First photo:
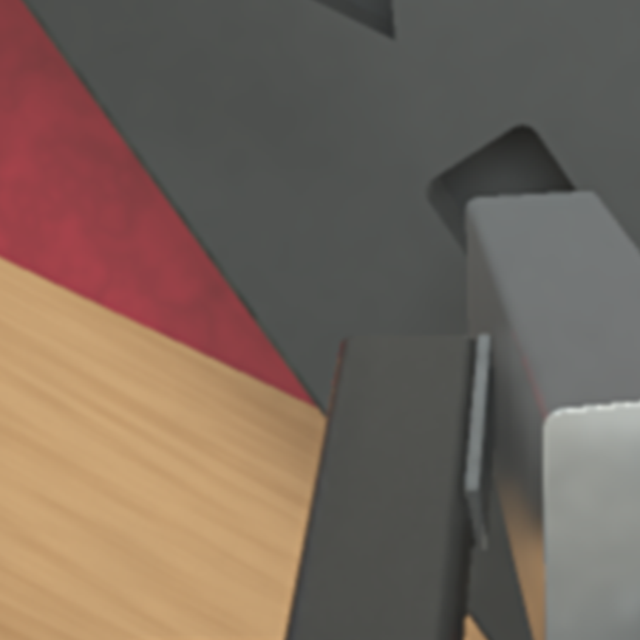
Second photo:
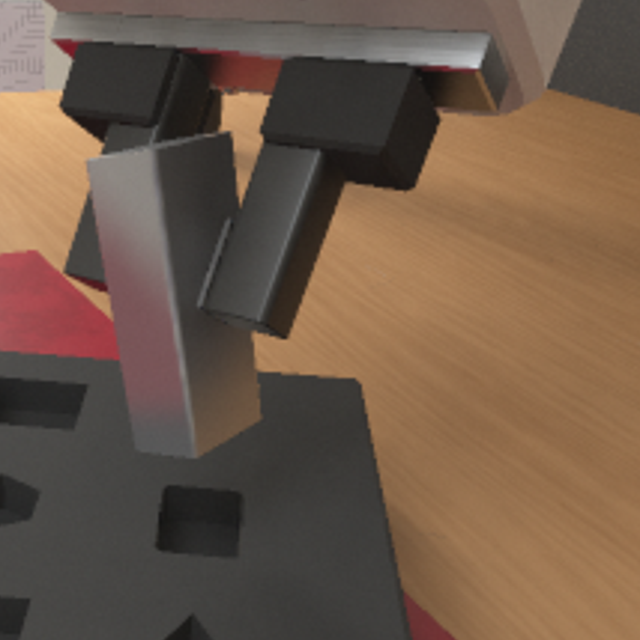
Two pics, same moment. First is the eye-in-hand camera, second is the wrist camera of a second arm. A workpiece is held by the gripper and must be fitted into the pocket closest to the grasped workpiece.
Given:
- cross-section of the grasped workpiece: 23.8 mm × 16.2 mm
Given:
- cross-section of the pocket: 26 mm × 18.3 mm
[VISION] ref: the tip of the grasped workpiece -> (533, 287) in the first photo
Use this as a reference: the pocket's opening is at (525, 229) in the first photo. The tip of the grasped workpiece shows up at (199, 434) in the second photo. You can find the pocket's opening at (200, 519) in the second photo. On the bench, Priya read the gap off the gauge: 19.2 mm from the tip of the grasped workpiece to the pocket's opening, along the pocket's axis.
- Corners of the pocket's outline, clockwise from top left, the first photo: (418, 187), (527, 117), (632, 271), (523, 337)
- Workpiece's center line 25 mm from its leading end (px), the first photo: (573, 377)
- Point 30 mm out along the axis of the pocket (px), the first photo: (492, 310)
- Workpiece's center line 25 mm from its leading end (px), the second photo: (182, 312)
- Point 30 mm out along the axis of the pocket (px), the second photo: (213, 394)
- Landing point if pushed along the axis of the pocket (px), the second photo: (191, 511)
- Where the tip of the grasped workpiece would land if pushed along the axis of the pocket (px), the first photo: (549, 238)
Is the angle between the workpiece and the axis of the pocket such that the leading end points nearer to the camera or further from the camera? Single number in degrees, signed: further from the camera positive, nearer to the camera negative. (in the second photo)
-9.7
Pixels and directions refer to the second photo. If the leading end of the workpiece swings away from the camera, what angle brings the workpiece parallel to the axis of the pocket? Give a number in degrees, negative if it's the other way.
9.7
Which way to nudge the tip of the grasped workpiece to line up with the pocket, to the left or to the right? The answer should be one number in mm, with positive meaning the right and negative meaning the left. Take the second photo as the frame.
2
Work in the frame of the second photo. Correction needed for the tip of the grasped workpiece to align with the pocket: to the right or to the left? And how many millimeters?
2 mm right
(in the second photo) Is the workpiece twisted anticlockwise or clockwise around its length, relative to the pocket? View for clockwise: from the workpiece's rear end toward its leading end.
Clockwise
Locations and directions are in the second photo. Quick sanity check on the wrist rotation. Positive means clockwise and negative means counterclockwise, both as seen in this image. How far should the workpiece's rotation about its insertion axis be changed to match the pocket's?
-33.8°
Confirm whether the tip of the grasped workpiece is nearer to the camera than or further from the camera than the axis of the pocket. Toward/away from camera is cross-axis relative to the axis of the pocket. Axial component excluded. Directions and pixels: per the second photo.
Further
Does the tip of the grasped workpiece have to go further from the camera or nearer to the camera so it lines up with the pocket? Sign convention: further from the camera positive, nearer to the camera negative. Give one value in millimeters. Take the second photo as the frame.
-3
